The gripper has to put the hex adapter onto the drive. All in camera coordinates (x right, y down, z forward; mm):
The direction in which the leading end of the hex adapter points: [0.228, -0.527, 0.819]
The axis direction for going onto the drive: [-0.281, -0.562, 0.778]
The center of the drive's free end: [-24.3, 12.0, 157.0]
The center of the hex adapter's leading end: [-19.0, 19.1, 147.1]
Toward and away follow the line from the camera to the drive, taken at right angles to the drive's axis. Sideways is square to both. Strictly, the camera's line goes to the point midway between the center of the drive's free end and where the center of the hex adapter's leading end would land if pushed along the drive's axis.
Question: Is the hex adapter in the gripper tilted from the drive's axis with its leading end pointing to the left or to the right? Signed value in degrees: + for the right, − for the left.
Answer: 29

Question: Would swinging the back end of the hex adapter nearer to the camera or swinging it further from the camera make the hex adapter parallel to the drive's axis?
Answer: further

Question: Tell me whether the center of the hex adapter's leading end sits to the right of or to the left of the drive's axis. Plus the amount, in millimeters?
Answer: right, 1.7 mm
